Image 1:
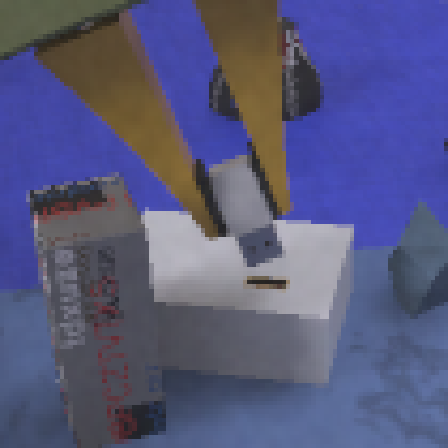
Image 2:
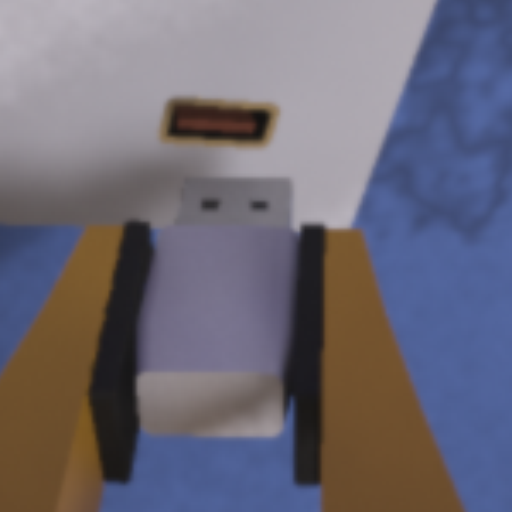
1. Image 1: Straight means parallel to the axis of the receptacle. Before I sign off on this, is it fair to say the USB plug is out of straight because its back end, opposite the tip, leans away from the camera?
Yes
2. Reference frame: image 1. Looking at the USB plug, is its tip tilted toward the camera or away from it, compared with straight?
toward
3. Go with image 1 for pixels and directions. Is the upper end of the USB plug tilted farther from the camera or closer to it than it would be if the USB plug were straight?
farther
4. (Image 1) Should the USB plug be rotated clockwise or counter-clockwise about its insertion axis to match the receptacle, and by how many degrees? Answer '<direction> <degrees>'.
clockwise 16
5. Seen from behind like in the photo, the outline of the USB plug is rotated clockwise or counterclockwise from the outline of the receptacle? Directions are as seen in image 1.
counterclockwise
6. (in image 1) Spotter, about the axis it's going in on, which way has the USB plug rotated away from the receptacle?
Counterclockwise
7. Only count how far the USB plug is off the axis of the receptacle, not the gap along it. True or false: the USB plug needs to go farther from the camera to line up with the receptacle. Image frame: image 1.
True
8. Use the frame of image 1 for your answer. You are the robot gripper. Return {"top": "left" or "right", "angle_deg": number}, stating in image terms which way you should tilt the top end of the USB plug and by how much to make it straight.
{"top": "right", "angle_deg": 18}
